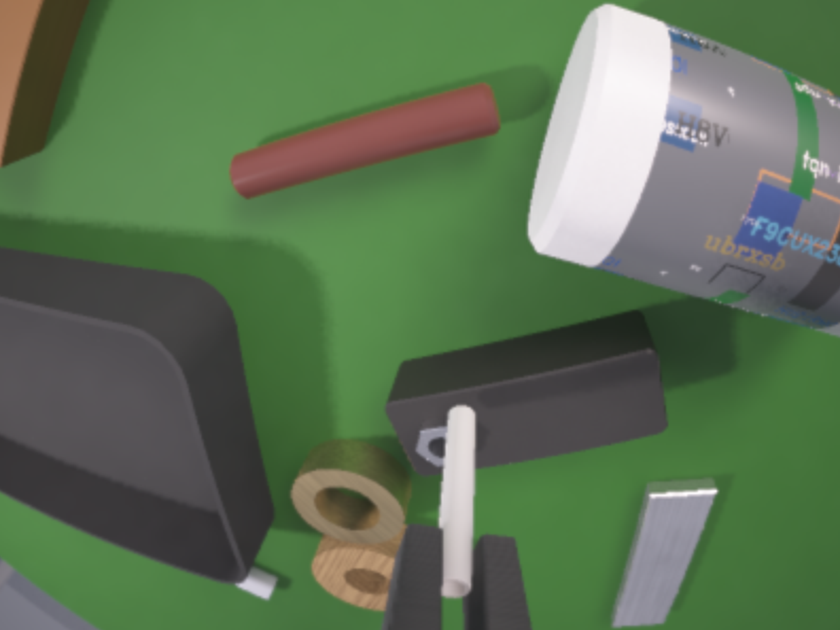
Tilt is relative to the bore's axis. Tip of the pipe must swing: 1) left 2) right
2

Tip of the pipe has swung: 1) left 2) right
1

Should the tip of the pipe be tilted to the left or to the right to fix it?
The tip should be tilted to the right.

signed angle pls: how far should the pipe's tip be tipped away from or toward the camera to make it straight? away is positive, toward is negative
-2.9°

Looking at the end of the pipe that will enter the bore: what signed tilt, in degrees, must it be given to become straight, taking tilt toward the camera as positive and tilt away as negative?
2.9°

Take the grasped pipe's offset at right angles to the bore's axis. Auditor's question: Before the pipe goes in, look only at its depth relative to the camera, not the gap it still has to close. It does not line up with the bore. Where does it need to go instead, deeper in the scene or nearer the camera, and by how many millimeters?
Deeper in the scene, 14 mm

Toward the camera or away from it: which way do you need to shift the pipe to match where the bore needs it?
Away

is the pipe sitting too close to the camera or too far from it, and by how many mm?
too close to the camera, 14 mm

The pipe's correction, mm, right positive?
-3 mm

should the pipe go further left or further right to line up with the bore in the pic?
further left
